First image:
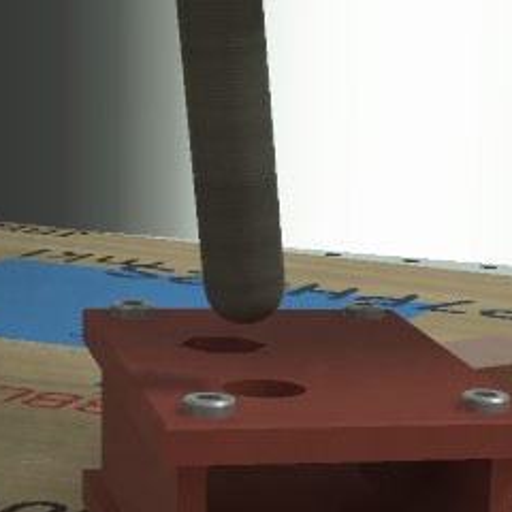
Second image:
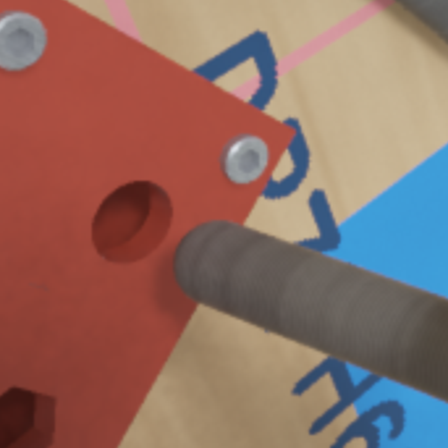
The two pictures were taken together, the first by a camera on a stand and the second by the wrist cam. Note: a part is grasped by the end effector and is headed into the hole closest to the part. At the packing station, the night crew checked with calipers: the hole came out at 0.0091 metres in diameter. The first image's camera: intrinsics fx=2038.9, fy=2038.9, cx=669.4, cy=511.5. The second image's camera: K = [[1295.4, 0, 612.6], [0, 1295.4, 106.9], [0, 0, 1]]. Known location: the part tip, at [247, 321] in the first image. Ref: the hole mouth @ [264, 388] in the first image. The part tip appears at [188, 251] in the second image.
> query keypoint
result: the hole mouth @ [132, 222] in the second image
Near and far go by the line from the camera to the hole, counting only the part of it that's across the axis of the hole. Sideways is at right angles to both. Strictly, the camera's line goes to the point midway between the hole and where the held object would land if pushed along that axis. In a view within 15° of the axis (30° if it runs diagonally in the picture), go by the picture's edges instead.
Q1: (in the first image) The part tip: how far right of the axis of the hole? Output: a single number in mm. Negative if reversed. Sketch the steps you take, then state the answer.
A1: Tip at [247, 321], hole at [264, 388]
Gap along the axis ≈ 7.5 mm
Pushed straight in, it lands at [246, 389]
Its miss has a component of 17.6 px left
Scale that way ≈ 9.34 px/mm
Offset = 17.6 / 9.34 = 1.9 mm
So: -1.9
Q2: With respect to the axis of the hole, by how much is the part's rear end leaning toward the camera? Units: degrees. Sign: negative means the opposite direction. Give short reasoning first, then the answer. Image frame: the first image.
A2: If it were straight, the part would be seen about 79° from end-on
It's seen about 71° from end-on
Its rear end leans 79 - 71 = 8° toward the camera, so its tip points away from the camera
So: 8
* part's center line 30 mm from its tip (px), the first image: [223, 43]
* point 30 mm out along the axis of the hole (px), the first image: [270, 110]
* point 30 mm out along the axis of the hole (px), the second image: [311, 334]
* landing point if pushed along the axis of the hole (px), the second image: [148, 226]
